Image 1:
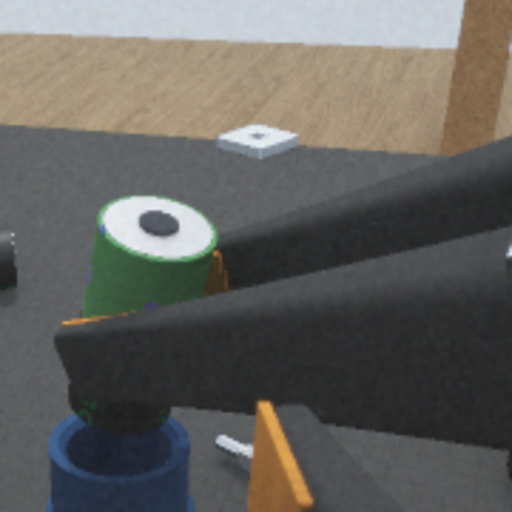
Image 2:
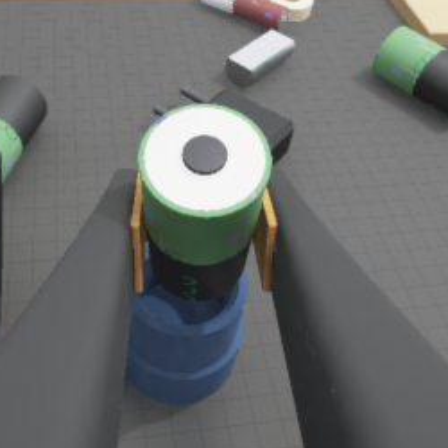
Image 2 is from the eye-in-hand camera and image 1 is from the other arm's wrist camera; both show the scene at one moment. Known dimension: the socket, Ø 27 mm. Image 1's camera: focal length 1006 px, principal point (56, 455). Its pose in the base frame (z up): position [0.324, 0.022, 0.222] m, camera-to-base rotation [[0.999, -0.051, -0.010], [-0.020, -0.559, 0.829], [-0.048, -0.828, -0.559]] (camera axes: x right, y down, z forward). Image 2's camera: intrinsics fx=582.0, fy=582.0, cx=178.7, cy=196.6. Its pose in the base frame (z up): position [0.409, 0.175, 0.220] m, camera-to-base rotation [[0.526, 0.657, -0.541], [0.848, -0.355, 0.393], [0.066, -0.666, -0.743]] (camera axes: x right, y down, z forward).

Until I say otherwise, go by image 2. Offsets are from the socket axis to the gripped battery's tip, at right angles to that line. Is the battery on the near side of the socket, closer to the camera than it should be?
No
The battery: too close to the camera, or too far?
Too far
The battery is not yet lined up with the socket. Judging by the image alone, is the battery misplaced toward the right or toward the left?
Toward the right
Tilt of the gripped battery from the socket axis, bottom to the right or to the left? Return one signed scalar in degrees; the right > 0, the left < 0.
2
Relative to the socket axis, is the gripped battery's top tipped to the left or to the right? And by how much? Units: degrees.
2° left
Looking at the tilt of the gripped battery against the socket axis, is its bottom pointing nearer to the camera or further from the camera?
further
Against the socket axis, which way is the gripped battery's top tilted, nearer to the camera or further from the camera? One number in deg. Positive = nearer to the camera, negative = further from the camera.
14
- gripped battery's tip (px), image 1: (119, 401)
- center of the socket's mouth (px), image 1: (118, 441)
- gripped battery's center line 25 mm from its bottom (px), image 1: (137, 320)
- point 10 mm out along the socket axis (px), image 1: (118, 407)
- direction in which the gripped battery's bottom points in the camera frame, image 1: [-0.12, 0.71, 0.69]
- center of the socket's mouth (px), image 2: (185, 279)
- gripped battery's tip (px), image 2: (197, 255)
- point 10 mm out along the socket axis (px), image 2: (188, 258)
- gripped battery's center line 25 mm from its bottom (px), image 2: (200, 213)
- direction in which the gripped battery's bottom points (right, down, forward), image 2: [0.00, 0.47, 0.88]
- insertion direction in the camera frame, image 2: [-0.07, 0.67, 0.74]
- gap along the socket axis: 10.1 mm
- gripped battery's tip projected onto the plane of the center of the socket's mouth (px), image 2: (194, 276)
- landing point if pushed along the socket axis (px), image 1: (119, 435)
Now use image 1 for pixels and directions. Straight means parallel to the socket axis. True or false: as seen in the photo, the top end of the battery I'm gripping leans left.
False
